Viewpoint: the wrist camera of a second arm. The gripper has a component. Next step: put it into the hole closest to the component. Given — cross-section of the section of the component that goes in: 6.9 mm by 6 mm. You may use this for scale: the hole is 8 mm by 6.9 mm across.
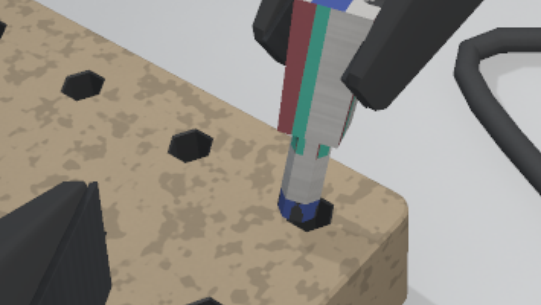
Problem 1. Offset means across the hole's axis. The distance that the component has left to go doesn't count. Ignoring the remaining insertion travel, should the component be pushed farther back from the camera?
Yes.
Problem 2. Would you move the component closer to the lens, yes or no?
No
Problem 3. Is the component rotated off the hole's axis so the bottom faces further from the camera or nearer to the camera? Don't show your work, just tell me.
nearer
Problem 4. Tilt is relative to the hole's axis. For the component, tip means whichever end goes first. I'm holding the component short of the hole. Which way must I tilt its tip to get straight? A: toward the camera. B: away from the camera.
B
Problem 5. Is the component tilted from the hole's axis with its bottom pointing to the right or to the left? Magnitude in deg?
14° left
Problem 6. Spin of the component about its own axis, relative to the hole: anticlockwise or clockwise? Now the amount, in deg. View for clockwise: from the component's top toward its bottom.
22° anticlockwise
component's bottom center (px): (296, 211)
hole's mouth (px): (310, 212)
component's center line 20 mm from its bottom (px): (319, 107)
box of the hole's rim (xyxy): [289, 196, 331, 229]
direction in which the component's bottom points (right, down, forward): [-0.20, 0.87, 0.45]
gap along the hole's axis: 0.0032 m
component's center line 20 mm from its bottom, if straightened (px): (289, 127)
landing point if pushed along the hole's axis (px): (297, 224)
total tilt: 22°
